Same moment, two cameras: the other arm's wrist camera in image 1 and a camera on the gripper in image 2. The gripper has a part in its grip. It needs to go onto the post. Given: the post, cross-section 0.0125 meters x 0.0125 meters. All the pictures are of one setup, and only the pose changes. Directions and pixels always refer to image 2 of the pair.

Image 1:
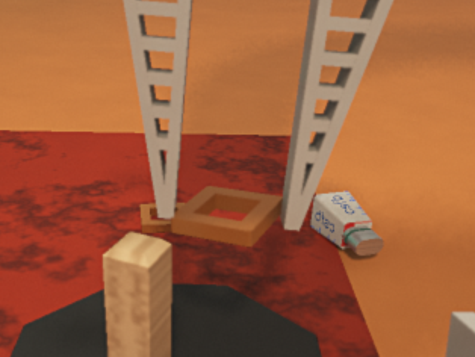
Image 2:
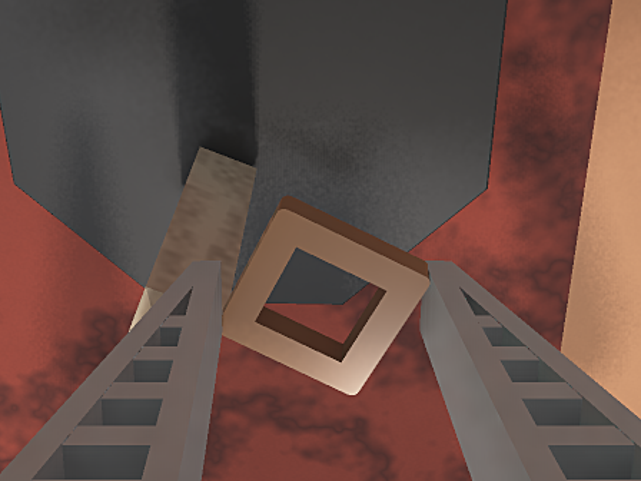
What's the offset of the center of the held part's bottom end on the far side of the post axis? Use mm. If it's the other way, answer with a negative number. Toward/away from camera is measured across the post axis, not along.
-14.1
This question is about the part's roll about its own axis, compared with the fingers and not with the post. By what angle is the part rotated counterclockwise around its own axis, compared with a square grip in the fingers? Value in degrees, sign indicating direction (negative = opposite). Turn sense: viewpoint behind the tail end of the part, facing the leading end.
-25.1
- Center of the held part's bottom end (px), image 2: [322, 289]
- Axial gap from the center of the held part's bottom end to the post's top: 1.0 mm

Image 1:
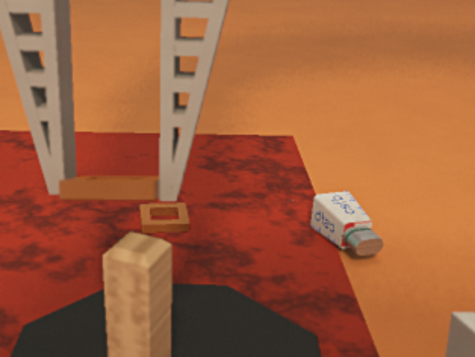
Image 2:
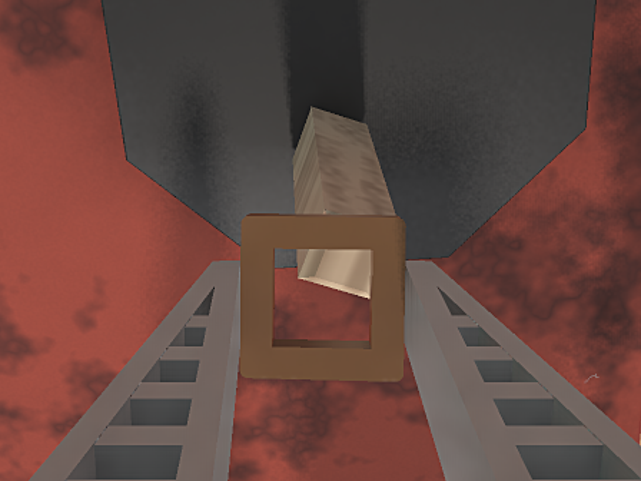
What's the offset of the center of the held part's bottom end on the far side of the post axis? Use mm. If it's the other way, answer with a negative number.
-2.0
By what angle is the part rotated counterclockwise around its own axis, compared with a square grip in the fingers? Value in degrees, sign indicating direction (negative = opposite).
-0.5
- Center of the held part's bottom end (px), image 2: [322, 292]
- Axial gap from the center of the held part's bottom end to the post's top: 11.4 mm

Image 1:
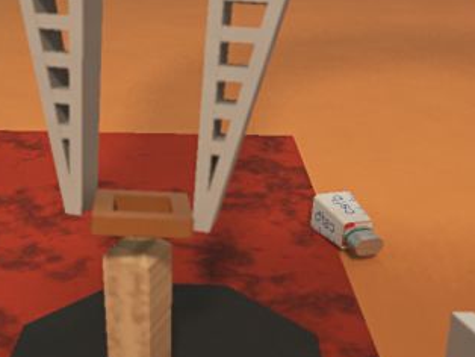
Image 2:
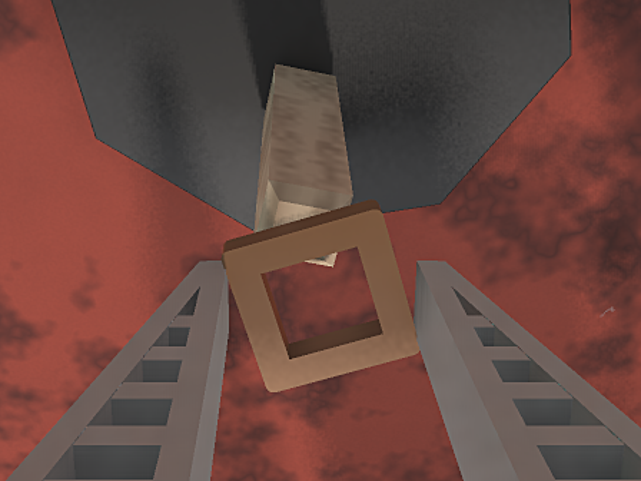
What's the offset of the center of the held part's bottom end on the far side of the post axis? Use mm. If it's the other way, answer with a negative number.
4.7
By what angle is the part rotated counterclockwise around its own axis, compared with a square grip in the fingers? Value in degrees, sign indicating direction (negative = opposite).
17.0
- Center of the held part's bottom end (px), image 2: [320, 290]
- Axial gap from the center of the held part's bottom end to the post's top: 8.3 mm

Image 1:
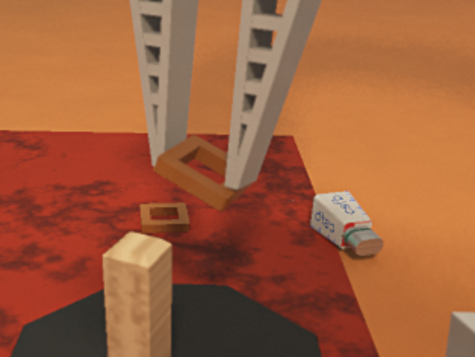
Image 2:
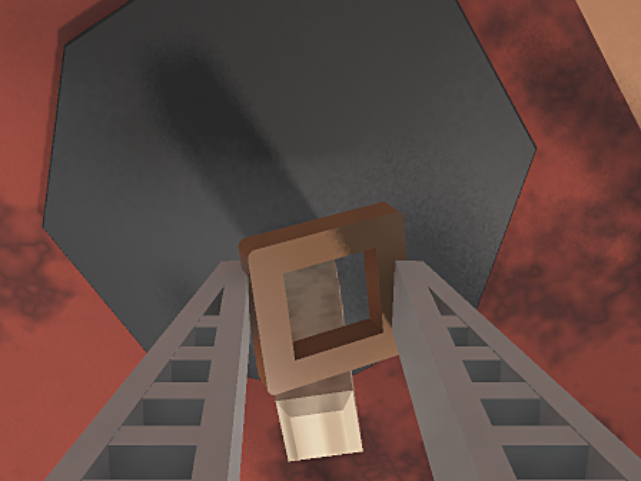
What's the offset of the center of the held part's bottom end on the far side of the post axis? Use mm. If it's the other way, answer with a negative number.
-30.6
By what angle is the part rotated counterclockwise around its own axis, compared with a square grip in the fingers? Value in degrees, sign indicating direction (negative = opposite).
7.4
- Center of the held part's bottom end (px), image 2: [322, 290]
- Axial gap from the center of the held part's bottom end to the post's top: 6.4 mm

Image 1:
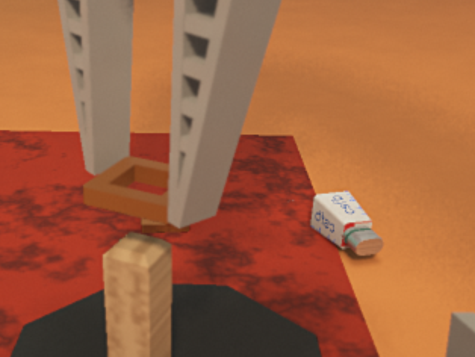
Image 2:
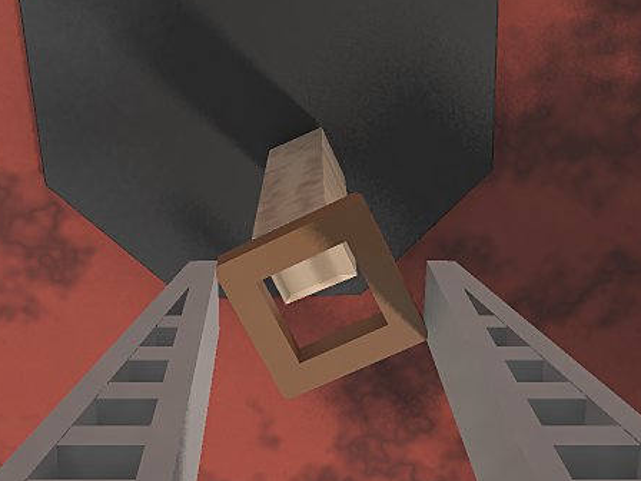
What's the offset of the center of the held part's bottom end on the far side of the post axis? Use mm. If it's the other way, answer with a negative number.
-1.3
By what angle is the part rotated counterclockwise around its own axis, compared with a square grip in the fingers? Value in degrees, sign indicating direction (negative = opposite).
26.6
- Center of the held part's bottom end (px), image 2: [321, 290]
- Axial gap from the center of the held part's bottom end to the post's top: 12.9 mm

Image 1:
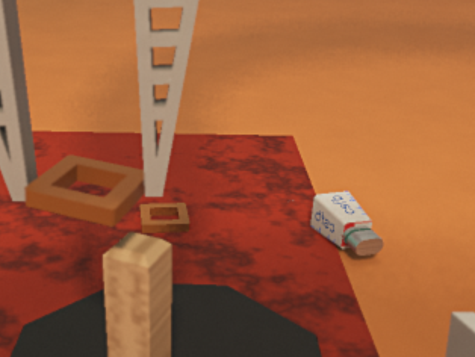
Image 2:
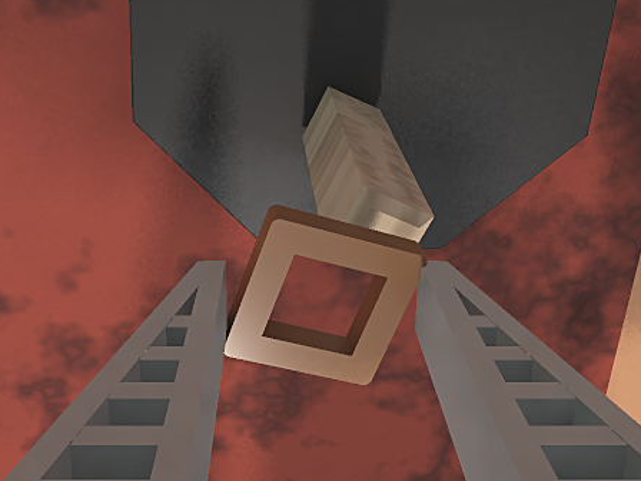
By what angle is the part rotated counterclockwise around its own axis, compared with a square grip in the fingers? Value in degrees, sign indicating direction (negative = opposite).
-19.2
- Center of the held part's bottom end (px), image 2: [319, 289]
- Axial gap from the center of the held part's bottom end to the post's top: 12.5 mm
